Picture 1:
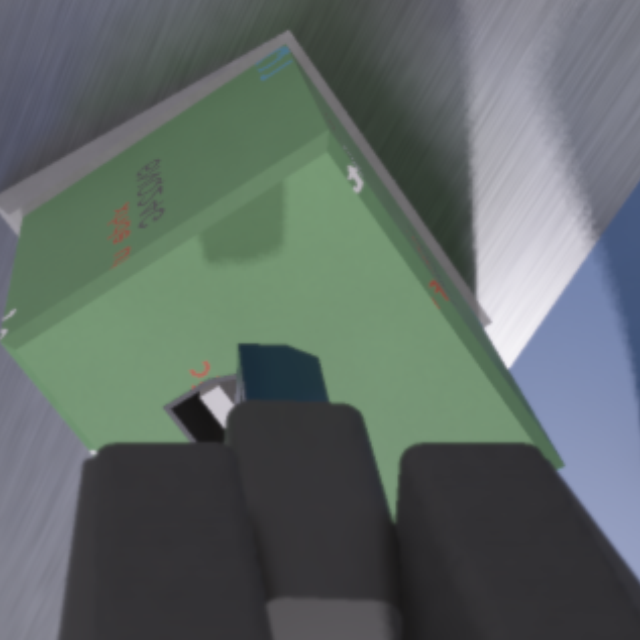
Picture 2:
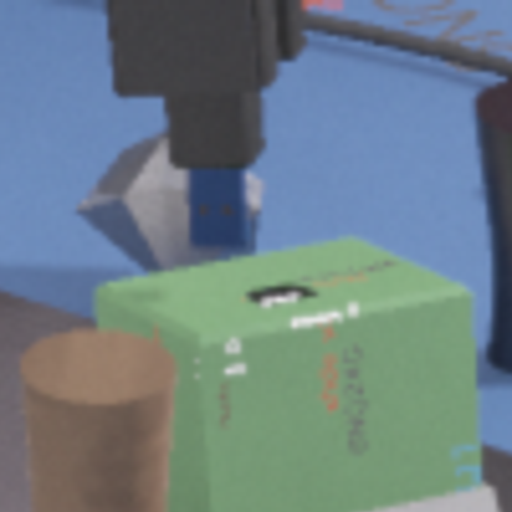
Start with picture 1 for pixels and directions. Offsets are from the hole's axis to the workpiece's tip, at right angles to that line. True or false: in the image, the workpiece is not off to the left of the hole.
True

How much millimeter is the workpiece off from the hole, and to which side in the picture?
5 mm to the right

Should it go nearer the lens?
No

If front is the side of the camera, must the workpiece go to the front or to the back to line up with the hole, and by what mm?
To the back, 8 mm.

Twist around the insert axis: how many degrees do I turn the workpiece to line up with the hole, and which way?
36°, counterclockwise

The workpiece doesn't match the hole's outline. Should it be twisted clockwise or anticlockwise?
anticlockwise

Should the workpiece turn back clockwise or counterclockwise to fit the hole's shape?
counterclockwise

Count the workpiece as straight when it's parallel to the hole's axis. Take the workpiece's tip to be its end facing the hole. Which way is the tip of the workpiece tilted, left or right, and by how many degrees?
Right, 2 degrees

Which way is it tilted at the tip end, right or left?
right
